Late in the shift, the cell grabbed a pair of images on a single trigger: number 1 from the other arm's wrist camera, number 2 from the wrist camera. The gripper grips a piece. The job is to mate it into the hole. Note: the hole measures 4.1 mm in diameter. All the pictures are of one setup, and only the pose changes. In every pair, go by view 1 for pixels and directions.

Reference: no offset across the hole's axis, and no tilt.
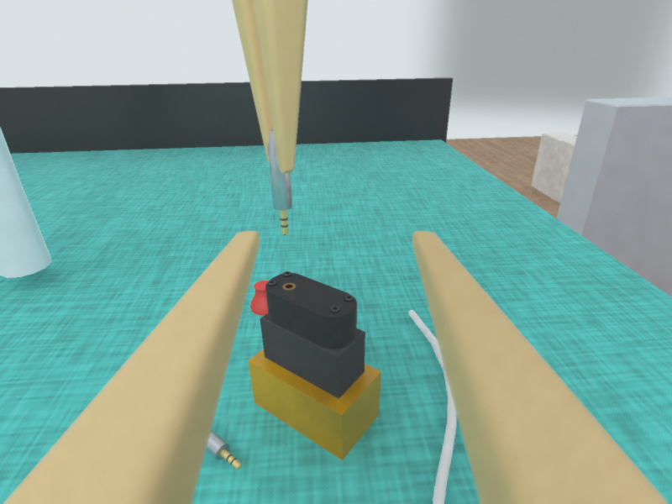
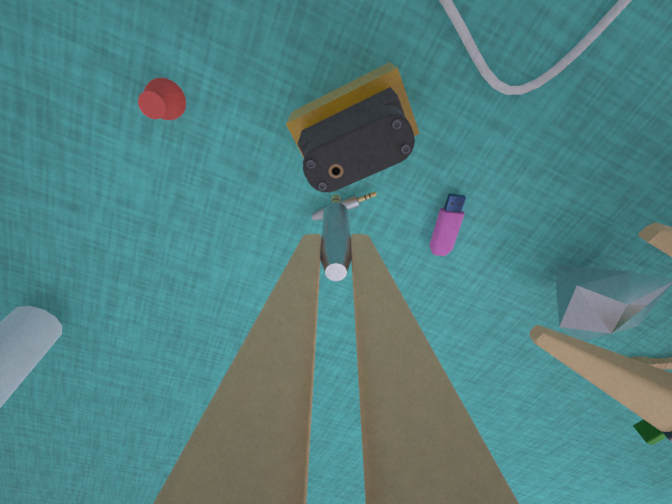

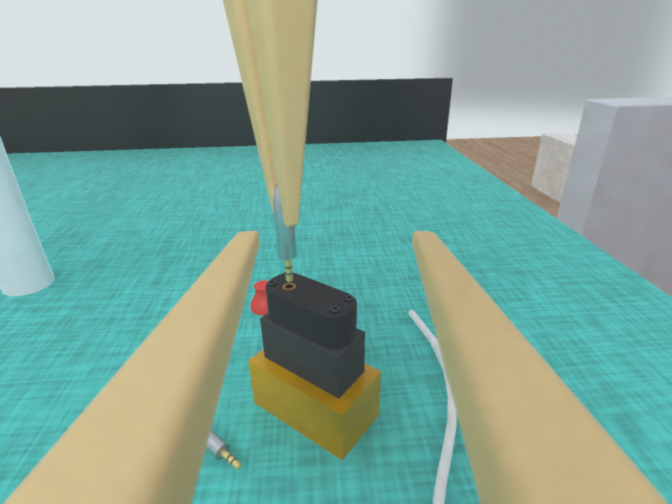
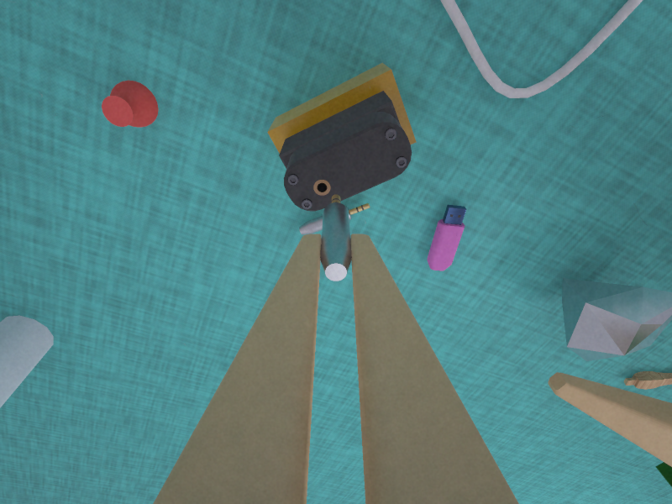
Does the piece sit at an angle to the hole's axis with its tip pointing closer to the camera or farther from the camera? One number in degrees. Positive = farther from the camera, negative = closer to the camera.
-1
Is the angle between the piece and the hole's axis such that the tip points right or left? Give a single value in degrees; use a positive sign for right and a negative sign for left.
0
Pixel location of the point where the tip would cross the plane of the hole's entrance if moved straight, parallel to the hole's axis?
(290, 292)
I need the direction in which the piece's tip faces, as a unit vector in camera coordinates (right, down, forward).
[0.02, 0.90, 0.44]

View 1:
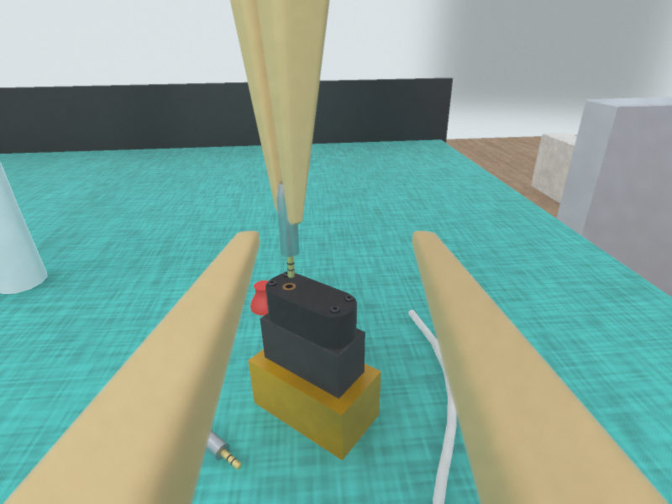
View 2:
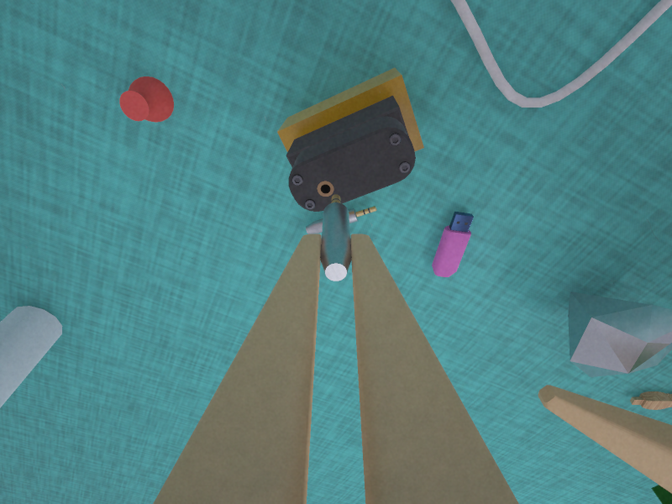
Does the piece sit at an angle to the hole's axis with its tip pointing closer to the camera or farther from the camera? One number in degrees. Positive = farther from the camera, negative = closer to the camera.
2
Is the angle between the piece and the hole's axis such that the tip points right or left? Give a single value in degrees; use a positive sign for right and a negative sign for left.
-1
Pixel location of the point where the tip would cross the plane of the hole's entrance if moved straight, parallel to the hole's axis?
(292, 290)
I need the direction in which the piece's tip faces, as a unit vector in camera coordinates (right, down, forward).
[0.00, 0.87, 0.49]

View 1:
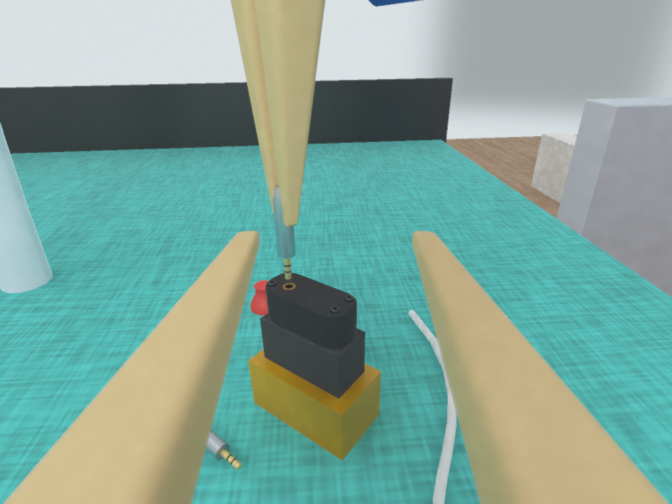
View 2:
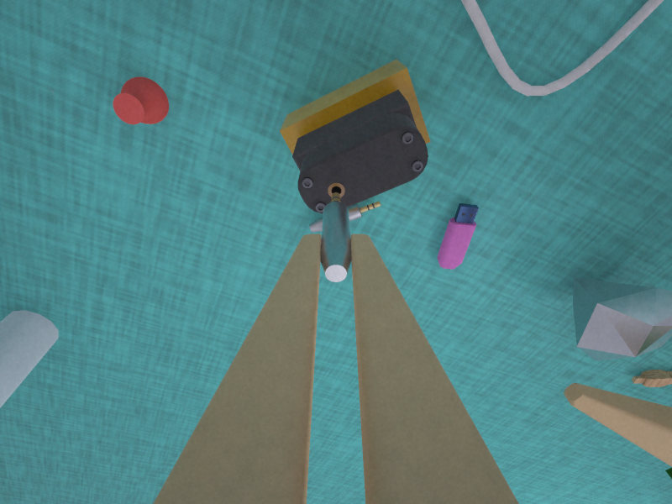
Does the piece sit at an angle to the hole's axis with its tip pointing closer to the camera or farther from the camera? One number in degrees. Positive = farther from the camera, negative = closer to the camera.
0
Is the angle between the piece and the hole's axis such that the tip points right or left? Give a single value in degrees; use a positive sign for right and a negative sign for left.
0
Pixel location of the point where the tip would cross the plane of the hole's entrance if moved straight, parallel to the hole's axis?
(289, 286)
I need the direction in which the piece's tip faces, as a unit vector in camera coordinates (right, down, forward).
[0.01, 0.89, 0.45]

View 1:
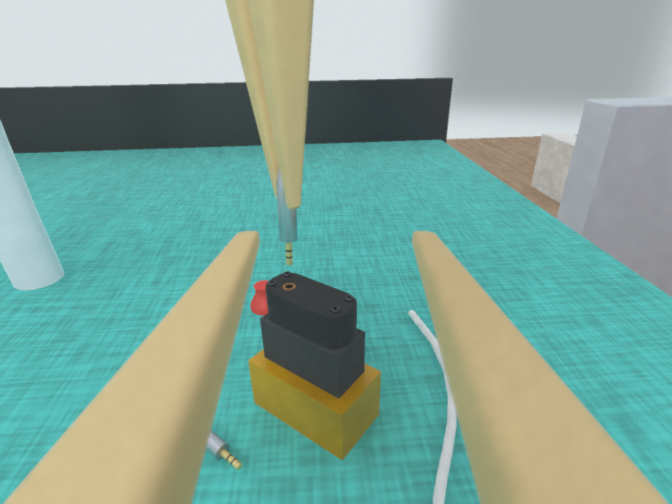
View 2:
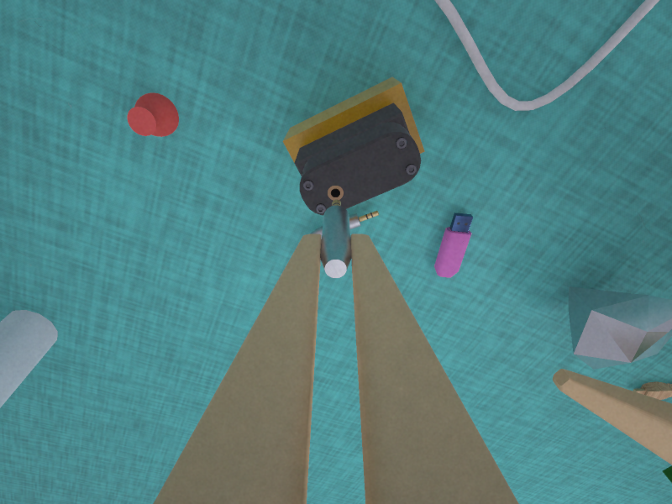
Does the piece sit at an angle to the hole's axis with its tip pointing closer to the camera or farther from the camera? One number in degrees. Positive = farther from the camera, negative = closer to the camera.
-1
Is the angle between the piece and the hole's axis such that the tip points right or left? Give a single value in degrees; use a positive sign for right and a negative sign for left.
-2
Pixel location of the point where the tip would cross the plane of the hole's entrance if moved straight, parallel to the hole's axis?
(291, 286)
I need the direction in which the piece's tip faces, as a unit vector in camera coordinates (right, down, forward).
[-0.01, 0.90, 0.44]

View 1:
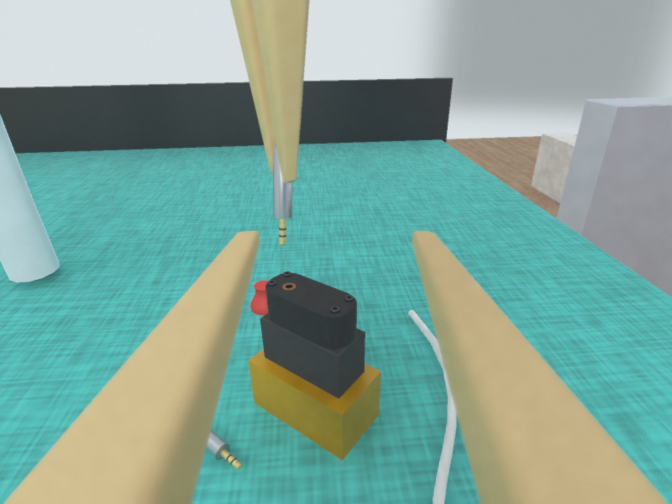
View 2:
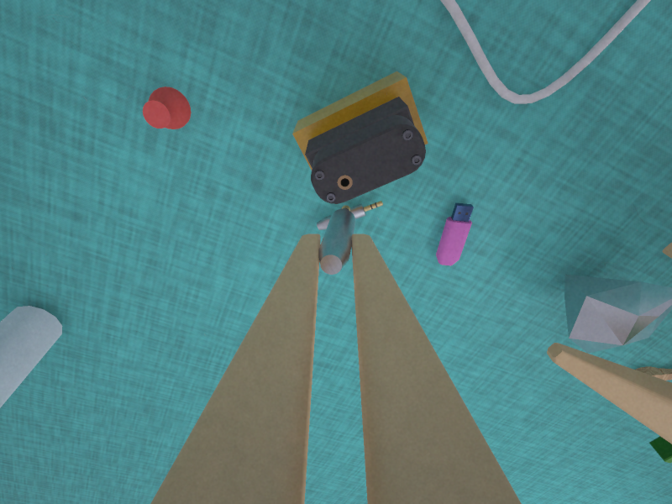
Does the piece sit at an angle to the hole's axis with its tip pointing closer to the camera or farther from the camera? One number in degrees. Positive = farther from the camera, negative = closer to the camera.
-8
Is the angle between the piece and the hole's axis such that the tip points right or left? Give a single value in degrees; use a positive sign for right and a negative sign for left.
-5
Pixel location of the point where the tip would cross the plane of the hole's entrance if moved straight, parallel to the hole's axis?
(286, 287)
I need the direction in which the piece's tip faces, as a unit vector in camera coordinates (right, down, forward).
[-0.05, 0.95, 0.31]
